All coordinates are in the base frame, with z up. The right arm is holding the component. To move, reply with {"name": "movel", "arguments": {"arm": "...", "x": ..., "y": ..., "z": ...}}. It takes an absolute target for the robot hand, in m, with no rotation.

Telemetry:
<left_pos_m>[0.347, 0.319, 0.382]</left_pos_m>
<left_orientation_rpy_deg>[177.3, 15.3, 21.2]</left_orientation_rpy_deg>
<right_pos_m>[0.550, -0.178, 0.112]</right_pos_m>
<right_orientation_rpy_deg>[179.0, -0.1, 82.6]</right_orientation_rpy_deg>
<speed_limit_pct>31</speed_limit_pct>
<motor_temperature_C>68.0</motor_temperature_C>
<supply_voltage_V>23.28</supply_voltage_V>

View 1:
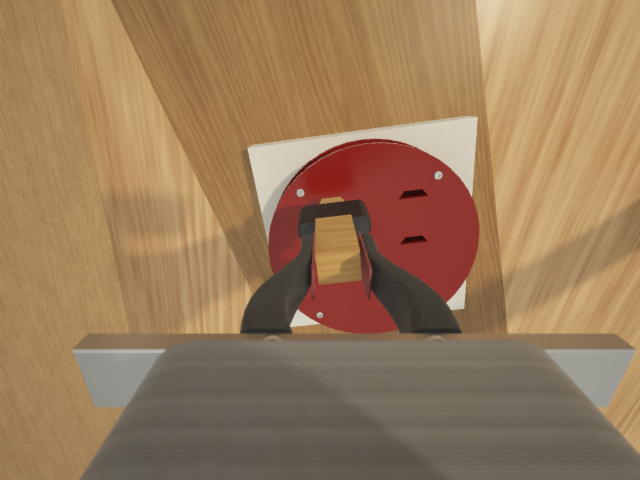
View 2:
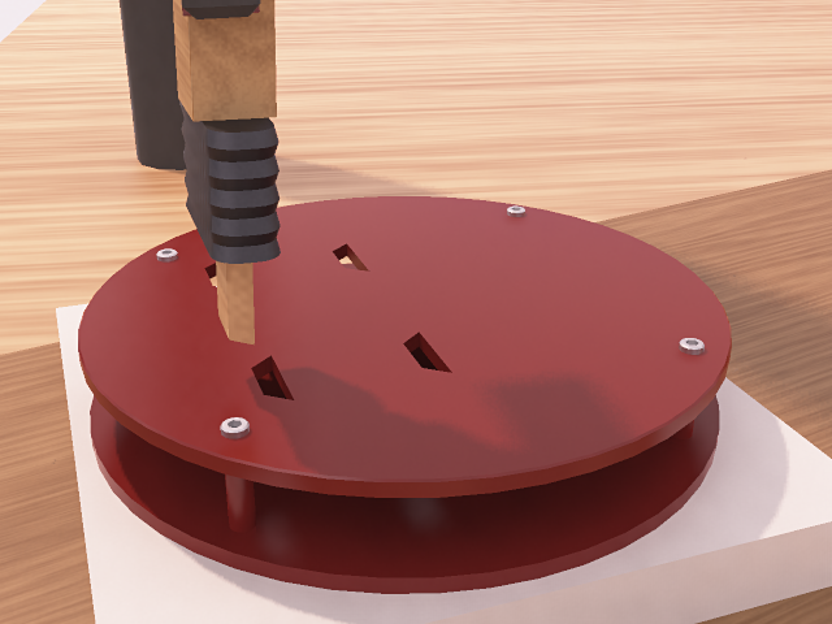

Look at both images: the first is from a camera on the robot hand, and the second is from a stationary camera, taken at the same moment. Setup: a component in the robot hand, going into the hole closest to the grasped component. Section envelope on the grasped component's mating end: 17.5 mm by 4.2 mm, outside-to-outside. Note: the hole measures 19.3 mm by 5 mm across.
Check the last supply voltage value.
23.28 V
